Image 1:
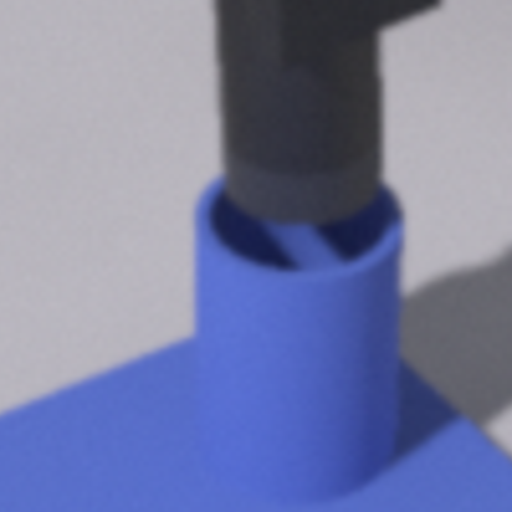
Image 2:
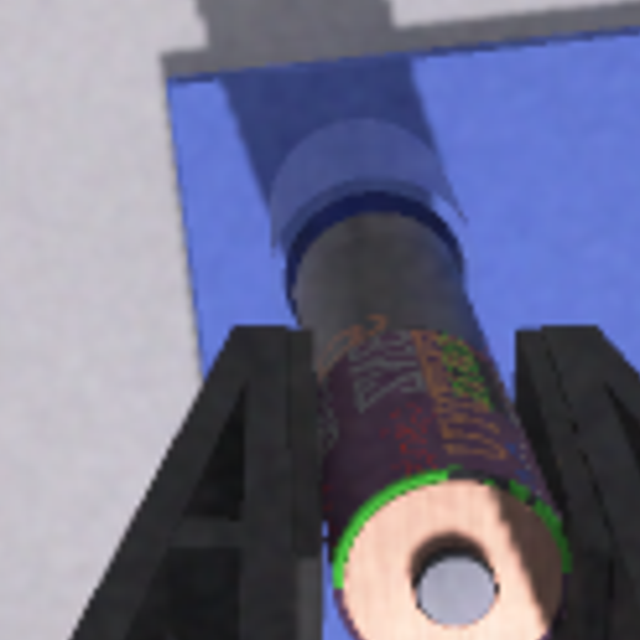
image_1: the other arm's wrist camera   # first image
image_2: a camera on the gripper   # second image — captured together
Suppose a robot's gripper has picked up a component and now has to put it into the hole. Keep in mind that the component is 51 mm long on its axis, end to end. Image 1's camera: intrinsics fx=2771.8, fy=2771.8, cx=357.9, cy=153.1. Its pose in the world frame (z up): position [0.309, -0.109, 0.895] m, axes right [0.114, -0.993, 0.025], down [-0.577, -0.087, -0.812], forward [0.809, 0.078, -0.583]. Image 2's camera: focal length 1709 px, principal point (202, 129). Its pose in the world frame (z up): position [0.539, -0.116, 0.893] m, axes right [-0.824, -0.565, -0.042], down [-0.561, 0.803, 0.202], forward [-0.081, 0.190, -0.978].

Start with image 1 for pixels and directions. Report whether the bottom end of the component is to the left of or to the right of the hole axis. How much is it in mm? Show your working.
Leading end at (302, 177), hole at (299, 215)
Gap along the axis ≈ 4.1 mm
Pushed straight in, it lands at (302, 214)
Its miss has a component of 2.9 px right
Scale that way ≈ 11.15 px/mm
Offset = 2.9 / 11.15 = 0.3 mm
Answer: Right, 0.3 mm

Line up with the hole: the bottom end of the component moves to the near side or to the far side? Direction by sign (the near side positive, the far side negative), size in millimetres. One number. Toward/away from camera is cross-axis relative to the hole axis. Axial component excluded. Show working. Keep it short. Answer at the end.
Image 1: leading end at (302, 177), hole at (299, 215)
Image 2: leading end at (376, 288), hole at (375, 279)
Let g be the gap along the axis, d the offset away from image 1's camera, and s the offset to the right in image 1
s ≈ 0.3 mm
In image 1 it looks 3.4 mm out along the axis: 0.8 g + 0.6 d = 3.4
In image 2 it looks 0.9 mm out along the axis: 0.29 g - 0.61 d - 0.74 s = 0.9
Solving: g = 4.1 mm, d = 0.1 mm
Answer: +0.1
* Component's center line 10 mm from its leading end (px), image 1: (300, 88)
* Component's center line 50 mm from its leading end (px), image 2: (453, 581)
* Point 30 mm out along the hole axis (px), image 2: (398, 397)
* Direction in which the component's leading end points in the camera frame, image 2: [0.01, -0.26, 0.97]
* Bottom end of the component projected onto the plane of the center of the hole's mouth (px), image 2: (374, 275)

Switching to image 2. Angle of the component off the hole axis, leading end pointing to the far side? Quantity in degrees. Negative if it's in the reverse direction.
-3

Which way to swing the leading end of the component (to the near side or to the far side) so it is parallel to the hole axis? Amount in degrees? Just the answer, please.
Far side, 3°
